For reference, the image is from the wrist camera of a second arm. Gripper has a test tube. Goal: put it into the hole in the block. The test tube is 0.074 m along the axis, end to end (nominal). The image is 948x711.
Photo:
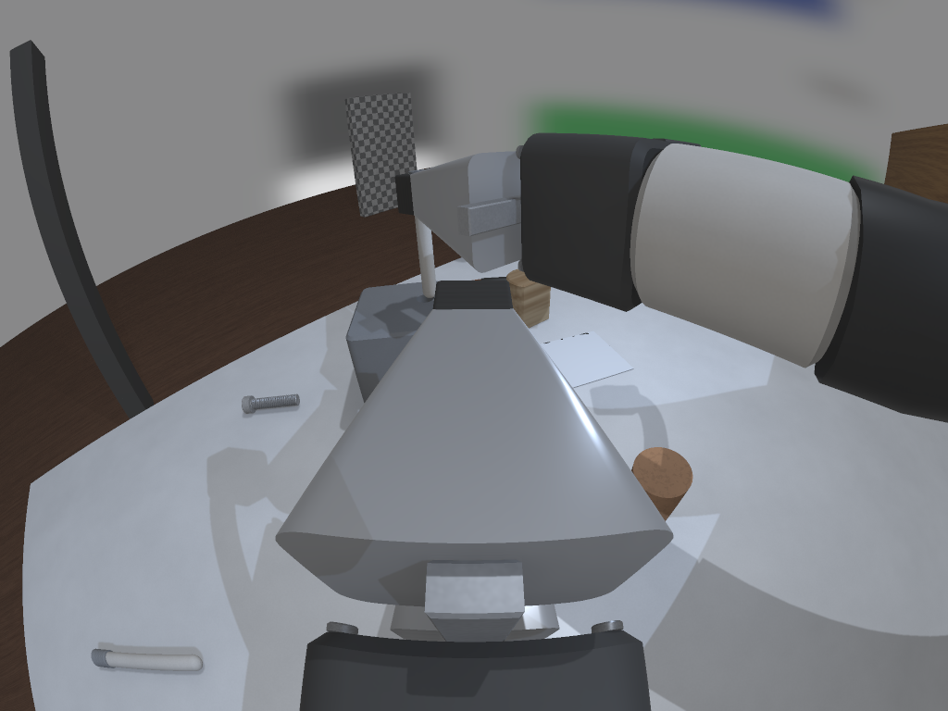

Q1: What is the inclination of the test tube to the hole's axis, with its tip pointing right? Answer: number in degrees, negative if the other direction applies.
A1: 0
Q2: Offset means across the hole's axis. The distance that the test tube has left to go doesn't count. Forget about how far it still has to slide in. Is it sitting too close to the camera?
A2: Yes
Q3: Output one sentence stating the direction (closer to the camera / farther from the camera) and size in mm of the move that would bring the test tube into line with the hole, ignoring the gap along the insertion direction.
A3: Move it 6.2 mm farther from the camera.
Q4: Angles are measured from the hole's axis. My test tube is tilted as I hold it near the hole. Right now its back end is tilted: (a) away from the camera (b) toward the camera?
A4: a
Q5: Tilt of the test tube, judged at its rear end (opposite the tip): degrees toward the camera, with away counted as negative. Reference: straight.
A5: -4°
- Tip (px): (430, 297)
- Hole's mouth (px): (425, 298)
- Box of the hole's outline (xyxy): [416, 294, 434, 302]
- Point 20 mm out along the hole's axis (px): (421, 267)
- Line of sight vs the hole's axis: 63 deg
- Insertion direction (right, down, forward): [0.05, 0.81, 0.58]
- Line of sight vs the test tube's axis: 67 deg
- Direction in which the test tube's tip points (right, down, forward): [0.05, 0.85, 0.52]
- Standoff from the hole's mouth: 3.3 mm
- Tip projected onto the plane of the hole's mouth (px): (431, 302)
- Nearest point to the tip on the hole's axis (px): (424, 293)
